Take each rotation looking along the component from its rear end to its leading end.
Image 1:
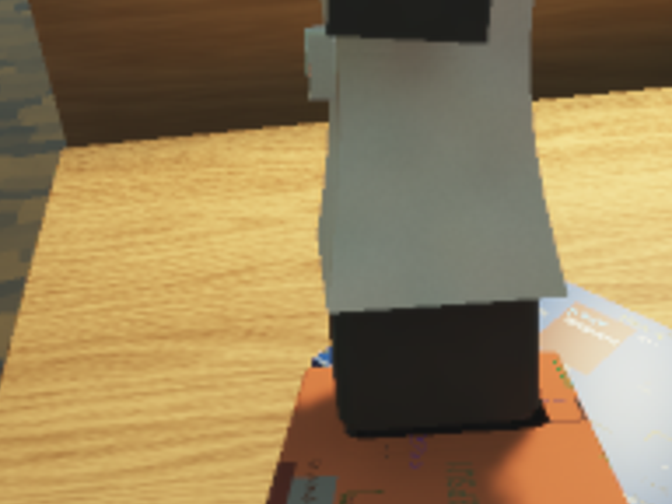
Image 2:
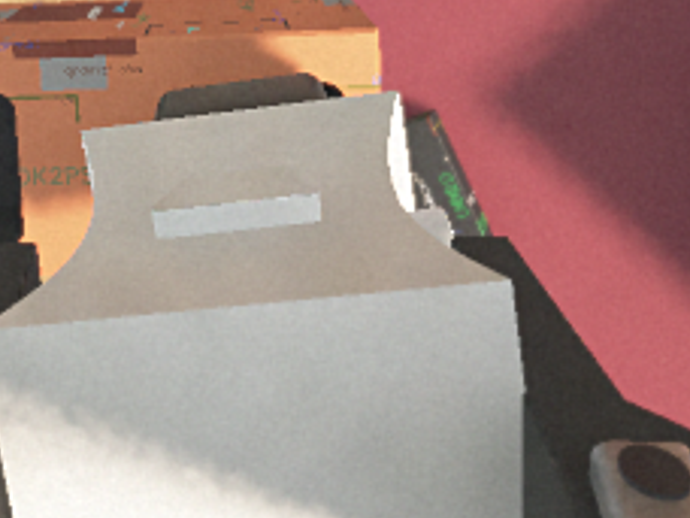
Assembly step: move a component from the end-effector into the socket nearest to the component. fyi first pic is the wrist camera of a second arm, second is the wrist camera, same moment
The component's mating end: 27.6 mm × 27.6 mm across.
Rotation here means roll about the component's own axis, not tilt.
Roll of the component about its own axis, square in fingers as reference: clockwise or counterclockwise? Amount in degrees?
counterclockwise, 6°
